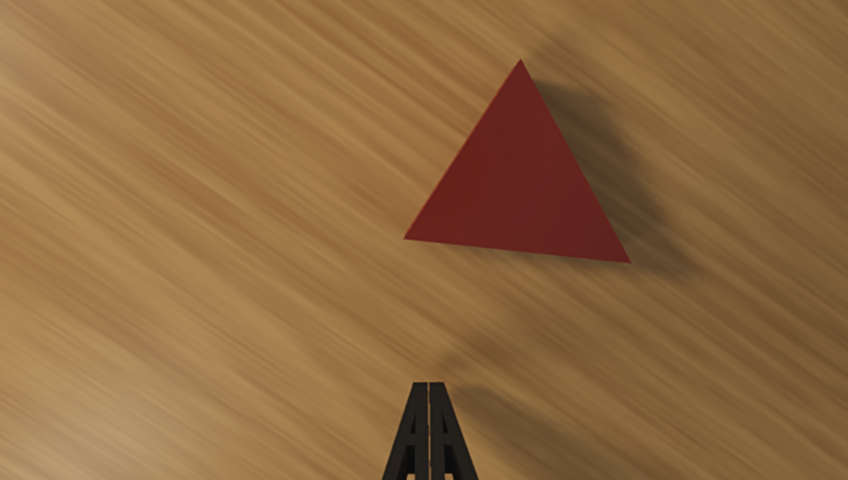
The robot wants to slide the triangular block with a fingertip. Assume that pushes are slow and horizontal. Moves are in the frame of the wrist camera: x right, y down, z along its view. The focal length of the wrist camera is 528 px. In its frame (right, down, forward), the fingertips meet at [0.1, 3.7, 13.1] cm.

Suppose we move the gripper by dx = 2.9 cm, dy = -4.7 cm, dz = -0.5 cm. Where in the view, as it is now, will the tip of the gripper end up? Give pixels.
[549, 198]

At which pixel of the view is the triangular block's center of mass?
[512, 188]

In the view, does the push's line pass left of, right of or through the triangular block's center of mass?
Right of it

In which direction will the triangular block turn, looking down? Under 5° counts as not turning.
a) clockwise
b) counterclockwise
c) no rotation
b
